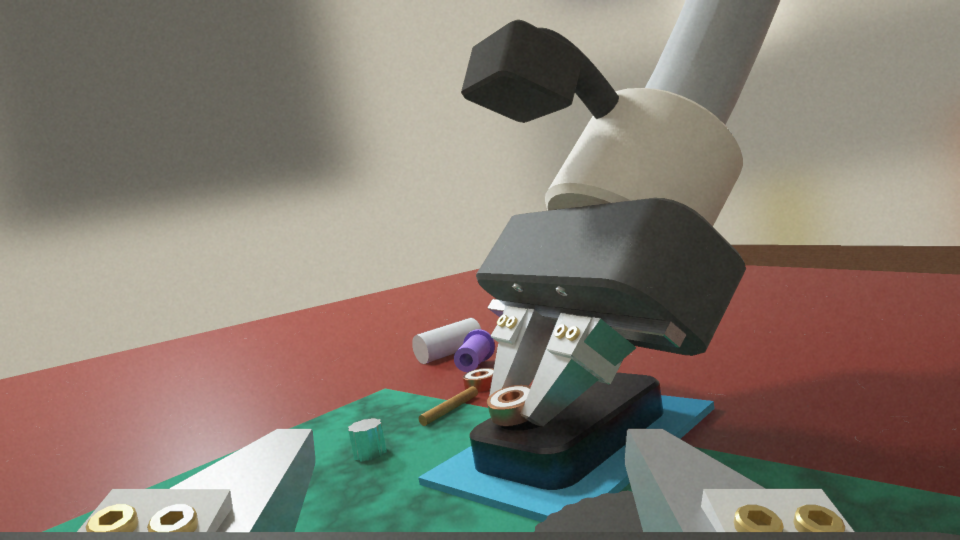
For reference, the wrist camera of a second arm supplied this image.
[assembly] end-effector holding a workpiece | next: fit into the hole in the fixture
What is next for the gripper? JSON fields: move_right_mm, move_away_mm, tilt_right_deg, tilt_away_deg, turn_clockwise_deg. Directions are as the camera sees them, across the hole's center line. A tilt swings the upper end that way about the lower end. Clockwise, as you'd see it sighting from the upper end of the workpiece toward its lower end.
{"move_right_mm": 4.0, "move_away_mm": -0.6, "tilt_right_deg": 4, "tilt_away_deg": 6, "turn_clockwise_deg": 0}
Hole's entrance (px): (525, 419)
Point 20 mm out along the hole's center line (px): (518, 372)
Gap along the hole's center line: 3 mm
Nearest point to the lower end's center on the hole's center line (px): (524, 411)
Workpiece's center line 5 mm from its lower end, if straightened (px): (513, 401)
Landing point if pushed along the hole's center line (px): (516, 420)
